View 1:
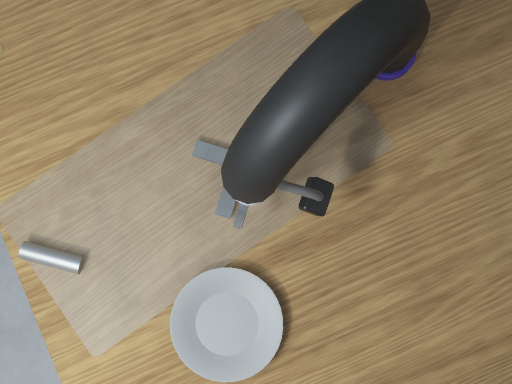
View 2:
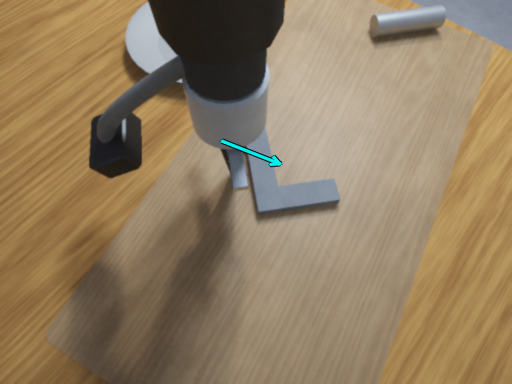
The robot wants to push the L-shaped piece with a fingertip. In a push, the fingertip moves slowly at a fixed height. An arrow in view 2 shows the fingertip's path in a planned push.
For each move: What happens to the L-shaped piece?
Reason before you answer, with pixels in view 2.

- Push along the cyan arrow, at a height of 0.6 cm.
Center of mass: (279, 178)
Path: (222, 141) to (279, 163)
Looking along the push, its line passes 1.7 cm left of the center of mass.
Pushing on the left turns it clockwise.
Answer: It slides, and turns clockwise by about 20° (seen from above).
